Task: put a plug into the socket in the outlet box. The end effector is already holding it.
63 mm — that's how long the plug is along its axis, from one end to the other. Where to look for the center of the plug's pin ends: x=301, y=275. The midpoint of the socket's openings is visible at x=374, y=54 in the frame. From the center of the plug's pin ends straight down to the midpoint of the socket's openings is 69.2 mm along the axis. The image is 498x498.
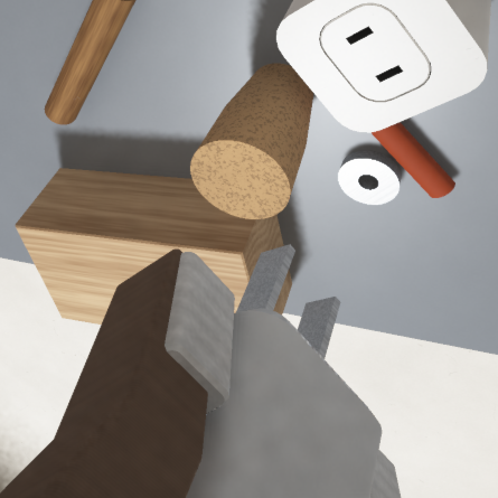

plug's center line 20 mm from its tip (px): x=263, y=386
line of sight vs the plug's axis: 54°
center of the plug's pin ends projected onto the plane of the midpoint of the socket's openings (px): x=371, y=52
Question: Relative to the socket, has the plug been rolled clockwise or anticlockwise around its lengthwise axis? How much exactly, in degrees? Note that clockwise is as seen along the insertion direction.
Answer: 1° clockwise
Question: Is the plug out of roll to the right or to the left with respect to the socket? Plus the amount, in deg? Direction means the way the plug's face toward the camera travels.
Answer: 1° right
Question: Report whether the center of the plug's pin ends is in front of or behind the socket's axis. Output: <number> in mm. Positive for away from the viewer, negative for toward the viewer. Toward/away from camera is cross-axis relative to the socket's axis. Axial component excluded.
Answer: -0.5
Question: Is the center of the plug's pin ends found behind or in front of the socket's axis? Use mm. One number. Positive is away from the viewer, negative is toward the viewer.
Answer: -0.5
